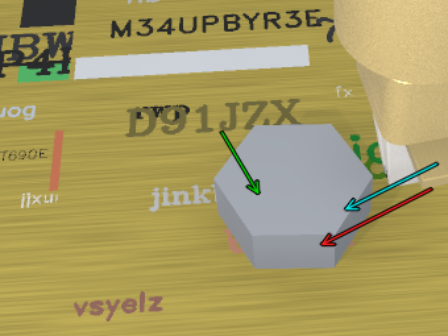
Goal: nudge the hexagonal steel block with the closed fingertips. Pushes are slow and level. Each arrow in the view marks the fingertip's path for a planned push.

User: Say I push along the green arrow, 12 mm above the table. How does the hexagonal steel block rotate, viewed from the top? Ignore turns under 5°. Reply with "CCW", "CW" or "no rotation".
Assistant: CCW
